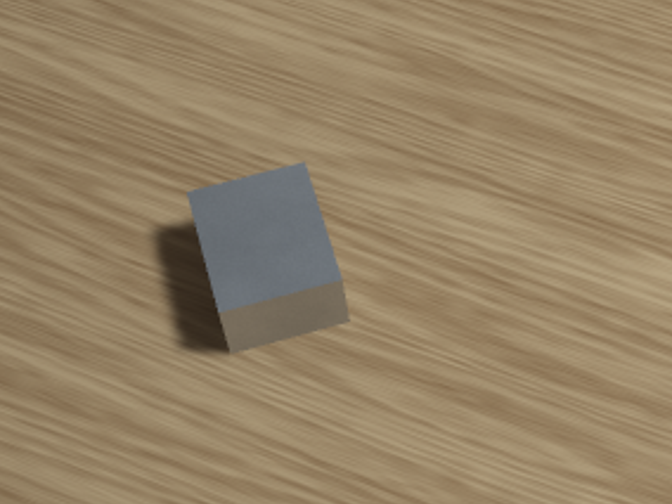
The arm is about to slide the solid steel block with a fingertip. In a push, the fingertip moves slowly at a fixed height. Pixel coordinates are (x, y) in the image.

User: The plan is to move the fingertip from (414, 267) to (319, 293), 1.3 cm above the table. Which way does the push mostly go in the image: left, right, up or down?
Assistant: left

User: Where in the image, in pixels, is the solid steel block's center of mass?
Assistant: (268, 256)

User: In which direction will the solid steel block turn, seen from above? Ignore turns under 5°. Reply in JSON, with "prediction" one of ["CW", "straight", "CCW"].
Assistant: {"prediction": "CW"}
